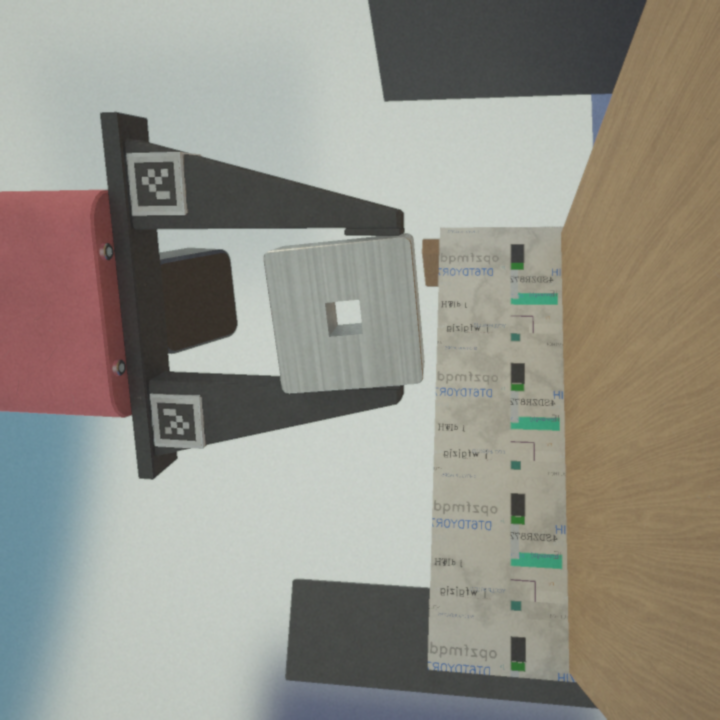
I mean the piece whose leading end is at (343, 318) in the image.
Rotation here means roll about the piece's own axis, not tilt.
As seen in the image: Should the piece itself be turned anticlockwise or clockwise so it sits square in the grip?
clockwise

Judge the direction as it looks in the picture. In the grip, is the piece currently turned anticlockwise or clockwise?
anticlockwise

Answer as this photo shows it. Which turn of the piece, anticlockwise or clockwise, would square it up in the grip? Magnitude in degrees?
clockwise, 5 degrees
